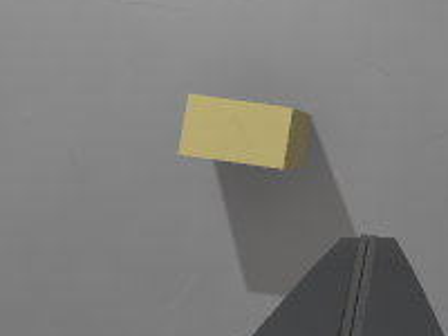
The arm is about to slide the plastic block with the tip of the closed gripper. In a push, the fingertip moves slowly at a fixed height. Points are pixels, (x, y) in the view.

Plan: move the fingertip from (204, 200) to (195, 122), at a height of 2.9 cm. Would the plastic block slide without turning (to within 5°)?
No.

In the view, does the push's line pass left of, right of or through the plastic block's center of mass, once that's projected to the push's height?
Left of it

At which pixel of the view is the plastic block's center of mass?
(249, 132)
